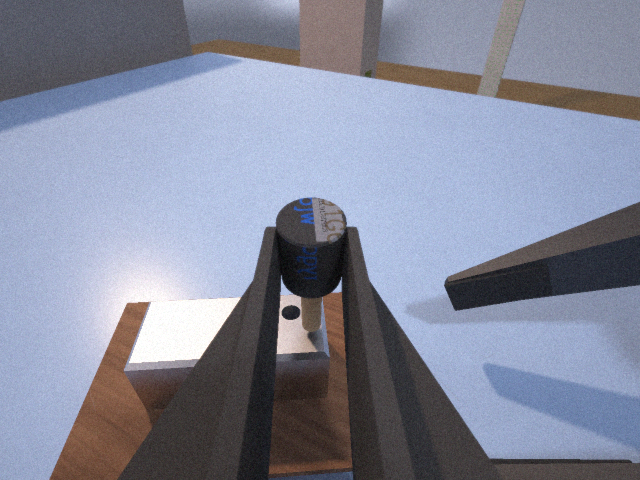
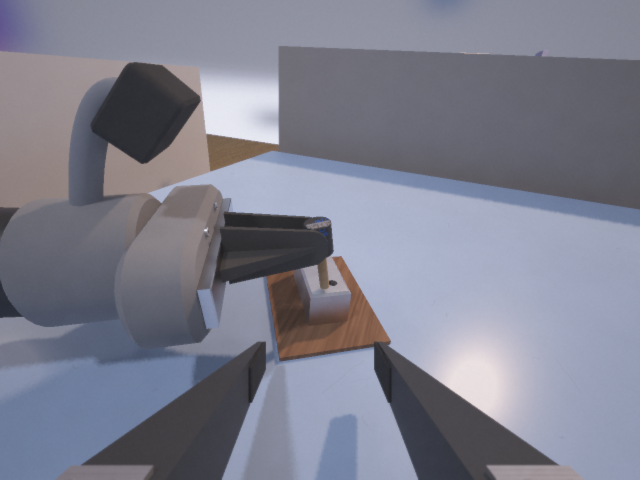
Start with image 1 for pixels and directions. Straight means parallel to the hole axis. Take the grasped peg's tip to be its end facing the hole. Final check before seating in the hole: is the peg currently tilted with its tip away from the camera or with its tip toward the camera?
It is tilted with its tip 10° away from the camera.
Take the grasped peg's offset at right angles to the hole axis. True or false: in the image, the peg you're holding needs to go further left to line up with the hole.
True
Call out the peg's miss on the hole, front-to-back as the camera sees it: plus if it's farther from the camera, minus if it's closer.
-7.4 mm
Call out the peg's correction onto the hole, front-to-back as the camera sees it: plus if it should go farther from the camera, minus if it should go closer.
+7.4 mm
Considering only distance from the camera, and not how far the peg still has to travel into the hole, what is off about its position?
It is too close to the camera
